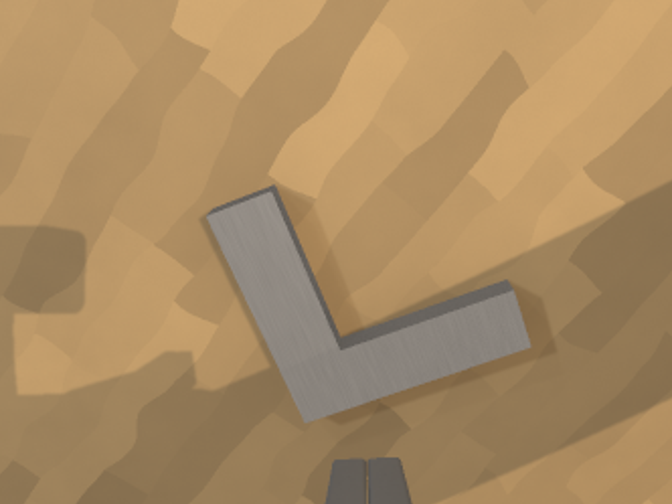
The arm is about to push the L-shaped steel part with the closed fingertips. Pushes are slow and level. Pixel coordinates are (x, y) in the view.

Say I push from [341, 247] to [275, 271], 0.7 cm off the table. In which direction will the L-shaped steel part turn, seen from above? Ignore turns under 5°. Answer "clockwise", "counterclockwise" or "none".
counterclockwise
